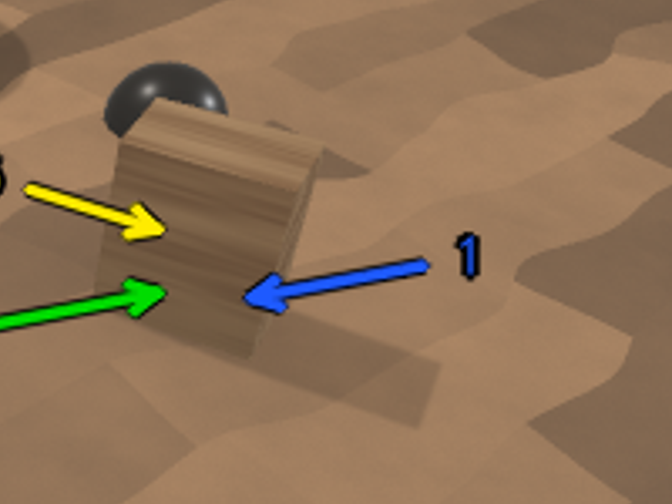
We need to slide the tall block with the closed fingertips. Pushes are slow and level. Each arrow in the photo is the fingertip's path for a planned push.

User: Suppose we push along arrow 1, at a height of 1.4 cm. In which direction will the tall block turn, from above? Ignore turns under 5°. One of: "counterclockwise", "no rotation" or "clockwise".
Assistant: clockwise
